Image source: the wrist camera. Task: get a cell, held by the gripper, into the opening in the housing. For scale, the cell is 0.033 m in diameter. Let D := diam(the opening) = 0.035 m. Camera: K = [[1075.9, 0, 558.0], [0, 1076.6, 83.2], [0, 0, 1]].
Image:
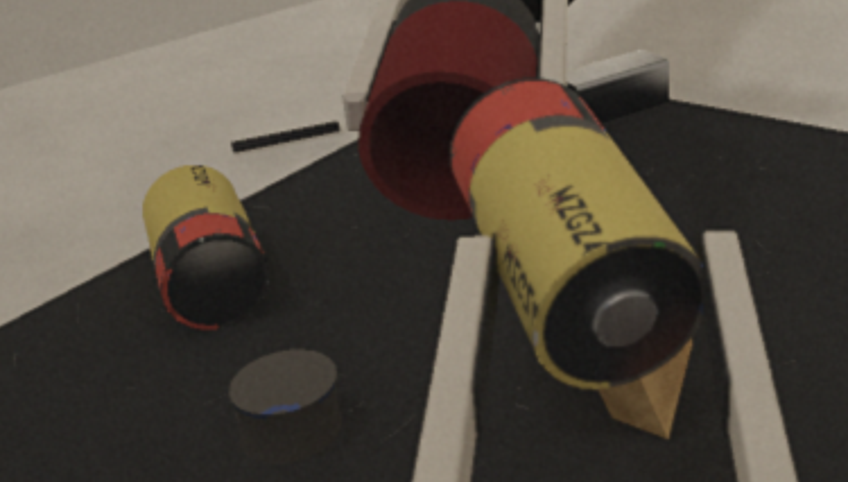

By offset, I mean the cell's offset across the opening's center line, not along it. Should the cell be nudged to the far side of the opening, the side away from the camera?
Yes
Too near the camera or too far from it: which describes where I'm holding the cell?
Too near the camera.
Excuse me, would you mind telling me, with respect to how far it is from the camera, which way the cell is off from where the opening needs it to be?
Too near the camera
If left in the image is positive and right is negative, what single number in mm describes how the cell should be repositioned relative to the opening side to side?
+16.9 mm
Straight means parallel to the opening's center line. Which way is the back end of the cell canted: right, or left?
It's canted right.
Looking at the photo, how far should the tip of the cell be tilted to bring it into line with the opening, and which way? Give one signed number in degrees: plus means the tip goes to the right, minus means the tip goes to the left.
19°
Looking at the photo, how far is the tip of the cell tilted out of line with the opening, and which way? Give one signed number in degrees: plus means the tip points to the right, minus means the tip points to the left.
-19°
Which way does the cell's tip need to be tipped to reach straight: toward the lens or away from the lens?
Toward the lens, by 4°.
